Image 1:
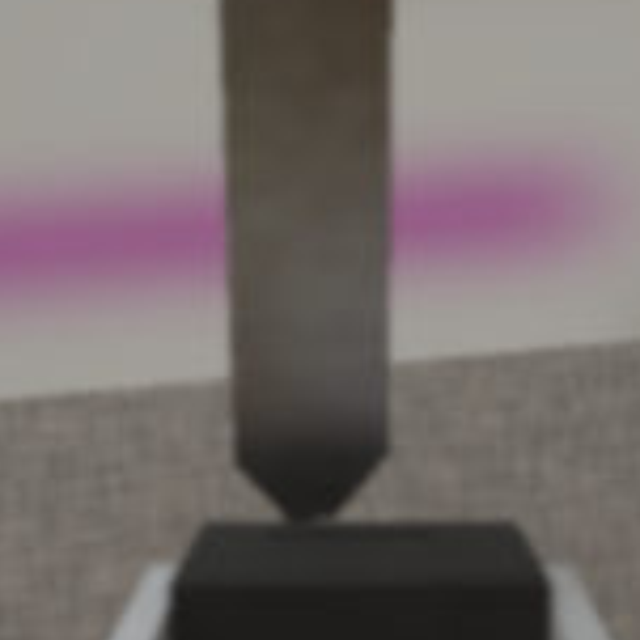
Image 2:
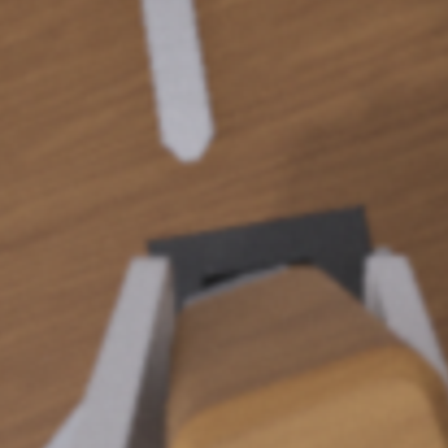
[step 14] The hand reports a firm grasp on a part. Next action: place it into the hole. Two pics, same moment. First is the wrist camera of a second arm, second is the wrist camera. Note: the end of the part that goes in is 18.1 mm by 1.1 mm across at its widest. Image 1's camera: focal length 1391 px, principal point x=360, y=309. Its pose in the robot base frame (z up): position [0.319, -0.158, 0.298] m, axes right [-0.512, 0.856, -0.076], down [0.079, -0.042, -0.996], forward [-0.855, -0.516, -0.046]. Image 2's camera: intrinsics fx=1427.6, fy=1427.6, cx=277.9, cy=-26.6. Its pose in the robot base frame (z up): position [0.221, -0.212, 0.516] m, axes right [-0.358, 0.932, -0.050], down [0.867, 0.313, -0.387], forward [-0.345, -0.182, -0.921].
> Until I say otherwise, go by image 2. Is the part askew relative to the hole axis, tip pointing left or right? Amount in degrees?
left, 3 degrees

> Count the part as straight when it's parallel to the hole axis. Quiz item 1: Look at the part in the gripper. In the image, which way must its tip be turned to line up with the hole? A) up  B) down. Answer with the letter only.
B

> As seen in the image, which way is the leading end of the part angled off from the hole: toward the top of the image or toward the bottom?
top

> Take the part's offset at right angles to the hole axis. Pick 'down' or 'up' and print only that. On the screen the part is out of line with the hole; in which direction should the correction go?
up

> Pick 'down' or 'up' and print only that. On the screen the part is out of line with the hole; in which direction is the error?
down

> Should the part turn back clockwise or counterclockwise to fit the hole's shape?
clockwise

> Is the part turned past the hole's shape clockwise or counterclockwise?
counterclockwise

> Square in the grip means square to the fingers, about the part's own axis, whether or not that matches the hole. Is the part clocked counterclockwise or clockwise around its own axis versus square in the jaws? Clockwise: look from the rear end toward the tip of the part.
counterclockwise

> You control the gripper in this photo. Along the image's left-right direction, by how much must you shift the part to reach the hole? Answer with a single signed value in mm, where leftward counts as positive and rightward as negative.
-4.1 mm

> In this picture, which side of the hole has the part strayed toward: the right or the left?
It has strayed toward the left.

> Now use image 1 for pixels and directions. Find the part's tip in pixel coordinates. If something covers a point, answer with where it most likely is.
x=312, y=519

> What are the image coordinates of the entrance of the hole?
x=348, y=534

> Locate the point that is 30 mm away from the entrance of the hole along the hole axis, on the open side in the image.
x=348, y=280

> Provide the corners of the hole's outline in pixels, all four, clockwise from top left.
x=266, y=532, x=431, y=532, x=432, y=536, x=265, y=536

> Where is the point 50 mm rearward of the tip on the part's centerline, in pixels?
x=307, y=96

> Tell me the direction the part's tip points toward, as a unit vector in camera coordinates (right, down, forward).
[0.00, 0.94, 0.33]

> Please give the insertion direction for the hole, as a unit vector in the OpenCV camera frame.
[0.00, 1.00, 0.04]

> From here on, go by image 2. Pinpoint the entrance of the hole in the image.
x=257, y=274

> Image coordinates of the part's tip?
x=233, y=281

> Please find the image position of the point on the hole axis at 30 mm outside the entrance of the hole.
x=259, y=234

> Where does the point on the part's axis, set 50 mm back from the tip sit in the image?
x=249, y=314

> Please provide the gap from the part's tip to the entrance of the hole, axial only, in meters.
0.0020 m

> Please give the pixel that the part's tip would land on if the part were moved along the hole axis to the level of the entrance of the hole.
x=233, y=283

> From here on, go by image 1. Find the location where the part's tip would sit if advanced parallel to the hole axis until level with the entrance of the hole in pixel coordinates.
x=312, y=536

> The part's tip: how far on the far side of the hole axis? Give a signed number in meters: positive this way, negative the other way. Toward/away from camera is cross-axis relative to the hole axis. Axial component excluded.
-0.0008
